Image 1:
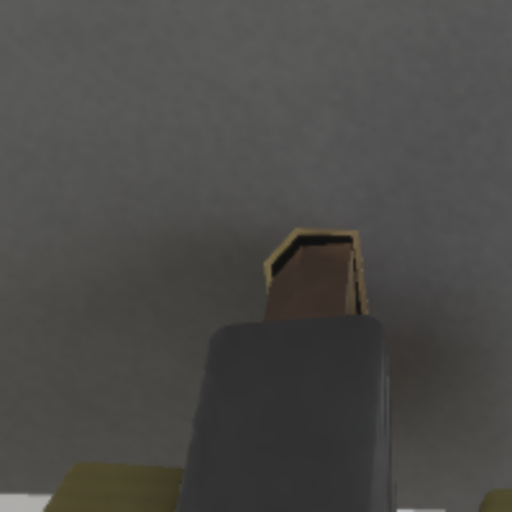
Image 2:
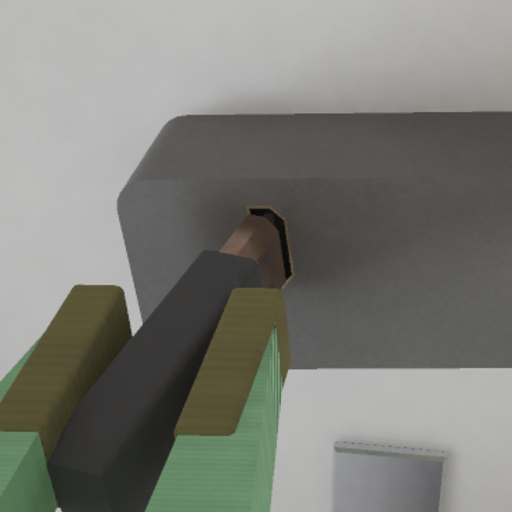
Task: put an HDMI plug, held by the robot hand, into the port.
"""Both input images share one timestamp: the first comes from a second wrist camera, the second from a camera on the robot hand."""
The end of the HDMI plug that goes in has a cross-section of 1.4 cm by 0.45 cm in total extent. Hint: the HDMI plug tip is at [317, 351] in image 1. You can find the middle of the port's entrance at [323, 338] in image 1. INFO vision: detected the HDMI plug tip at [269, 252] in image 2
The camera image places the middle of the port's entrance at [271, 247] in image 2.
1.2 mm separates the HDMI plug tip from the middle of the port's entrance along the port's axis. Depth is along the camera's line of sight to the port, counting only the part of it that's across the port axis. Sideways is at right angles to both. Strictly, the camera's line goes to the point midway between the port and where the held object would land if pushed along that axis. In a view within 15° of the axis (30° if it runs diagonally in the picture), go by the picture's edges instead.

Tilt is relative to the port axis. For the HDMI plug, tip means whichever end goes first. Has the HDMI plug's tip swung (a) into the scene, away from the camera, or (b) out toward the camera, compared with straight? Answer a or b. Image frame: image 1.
a
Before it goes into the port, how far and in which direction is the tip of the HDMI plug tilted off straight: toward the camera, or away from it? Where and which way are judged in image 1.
11° away from the camera
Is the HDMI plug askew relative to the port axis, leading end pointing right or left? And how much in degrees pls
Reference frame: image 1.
left, 11°
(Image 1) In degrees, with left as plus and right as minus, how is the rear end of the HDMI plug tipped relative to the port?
-11°
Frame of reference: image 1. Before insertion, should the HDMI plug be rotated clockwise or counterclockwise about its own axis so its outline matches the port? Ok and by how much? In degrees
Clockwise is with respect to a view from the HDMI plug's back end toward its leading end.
counterclockwise, 2°
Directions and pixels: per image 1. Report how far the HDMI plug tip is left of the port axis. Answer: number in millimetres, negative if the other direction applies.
-0.1
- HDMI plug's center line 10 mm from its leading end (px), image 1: [305, 452]
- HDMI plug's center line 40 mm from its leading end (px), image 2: [104, 480]
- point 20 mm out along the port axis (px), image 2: [235, 342]
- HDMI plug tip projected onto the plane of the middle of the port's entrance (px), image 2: [271, 247]
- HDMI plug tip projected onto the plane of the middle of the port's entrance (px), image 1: [324, 338]
